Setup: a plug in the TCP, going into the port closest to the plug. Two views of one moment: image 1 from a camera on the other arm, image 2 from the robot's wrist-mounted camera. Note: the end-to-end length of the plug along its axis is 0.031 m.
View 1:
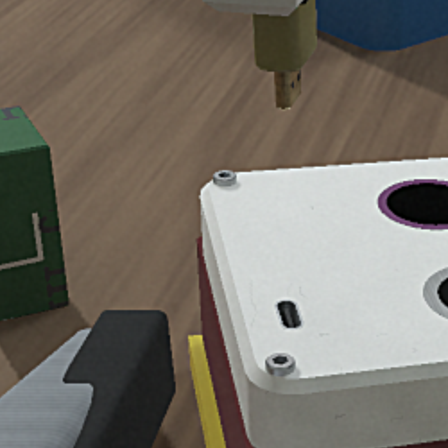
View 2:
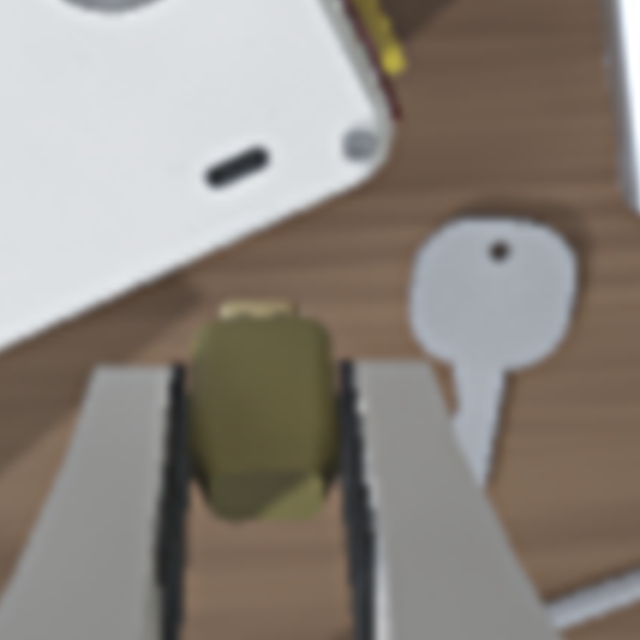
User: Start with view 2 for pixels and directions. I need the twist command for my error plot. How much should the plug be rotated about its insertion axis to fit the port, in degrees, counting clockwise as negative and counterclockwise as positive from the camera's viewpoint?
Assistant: 24.9°
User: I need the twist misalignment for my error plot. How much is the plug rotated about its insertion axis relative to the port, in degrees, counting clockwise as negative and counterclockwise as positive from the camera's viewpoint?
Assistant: -24.9°
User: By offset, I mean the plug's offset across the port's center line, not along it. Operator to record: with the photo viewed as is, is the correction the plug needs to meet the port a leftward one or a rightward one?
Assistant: Leftward
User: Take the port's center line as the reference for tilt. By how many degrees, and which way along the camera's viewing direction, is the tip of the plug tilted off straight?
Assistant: 2.4° toward the camera
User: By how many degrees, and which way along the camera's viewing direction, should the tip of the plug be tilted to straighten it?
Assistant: 2.4° away from the camera
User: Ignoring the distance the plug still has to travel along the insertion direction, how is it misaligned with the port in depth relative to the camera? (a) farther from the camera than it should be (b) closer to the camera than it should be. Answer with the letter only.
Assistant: b
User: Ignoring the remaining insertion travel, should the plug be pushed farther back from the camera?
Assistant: Yes.
